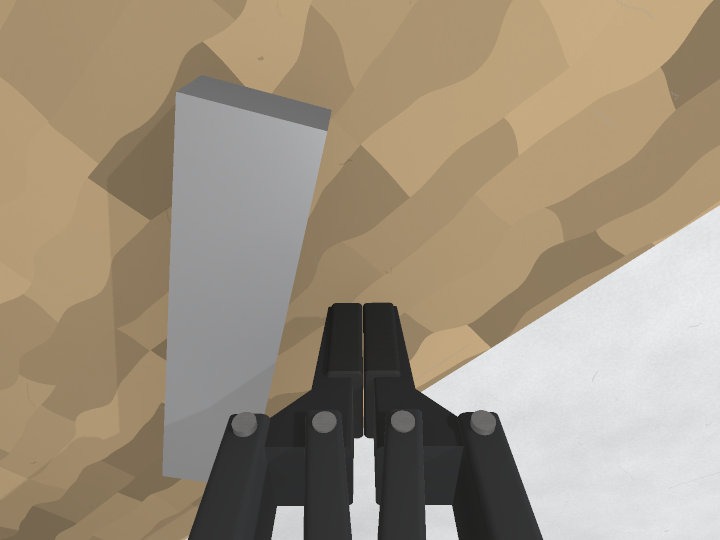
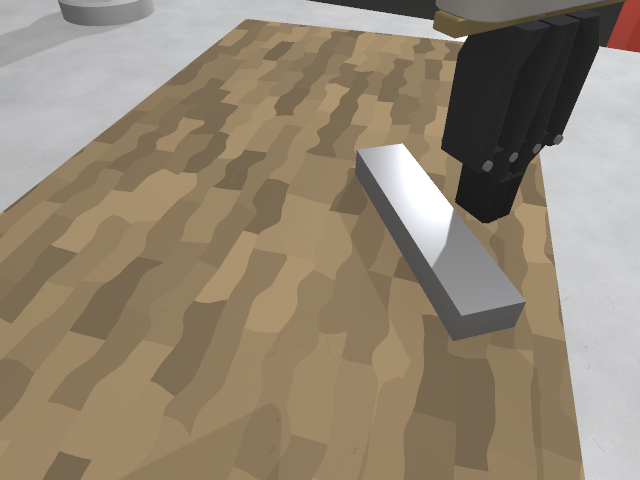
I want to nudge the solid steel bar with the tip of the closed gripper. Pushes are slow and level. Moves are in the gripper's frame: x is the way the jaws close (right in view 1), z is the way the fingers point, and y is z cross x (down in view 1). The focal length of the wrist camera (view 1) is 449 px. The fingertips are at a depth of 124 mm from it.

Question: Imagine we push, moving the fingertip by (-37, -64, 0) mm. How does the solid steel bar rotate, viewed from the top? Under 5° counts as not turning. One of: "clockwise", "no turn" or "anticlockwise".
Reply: anticlockwise
